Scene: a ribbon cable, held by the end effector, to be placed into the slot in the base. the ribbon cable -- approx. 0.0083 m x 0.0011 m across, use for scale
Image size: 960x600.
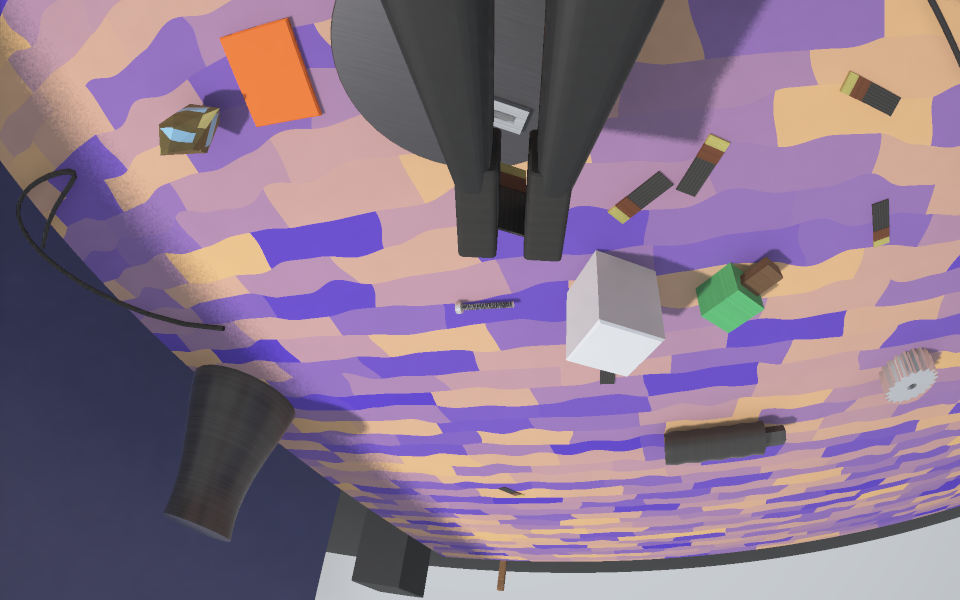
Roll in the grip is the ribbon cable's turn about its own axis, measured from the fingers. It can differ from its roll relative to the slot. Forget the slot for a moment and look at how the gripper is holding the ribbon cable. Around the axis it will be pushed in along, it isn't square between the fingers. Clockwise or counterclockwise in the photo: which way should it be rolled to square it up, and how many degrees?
counterclockwise, 19 degrees
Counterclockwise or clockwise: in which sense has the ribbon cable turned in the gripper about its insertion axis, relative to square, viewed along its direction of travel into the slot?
Clockwise
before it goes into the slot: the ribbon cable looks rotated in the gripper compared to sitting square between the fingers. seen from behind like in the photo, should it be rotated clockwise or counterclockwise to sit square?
counterclockwise
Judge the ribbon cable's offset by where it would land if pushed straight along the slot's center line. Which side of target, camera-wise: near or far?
Far.
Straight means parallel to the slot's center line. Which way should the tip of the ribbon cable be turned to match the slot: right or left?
Right
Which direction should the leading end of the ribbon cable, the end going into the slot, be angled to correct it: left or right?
right
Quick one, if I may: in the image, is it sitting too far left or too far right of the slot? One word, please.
right
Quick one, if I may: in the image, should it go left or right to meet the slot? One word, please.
left
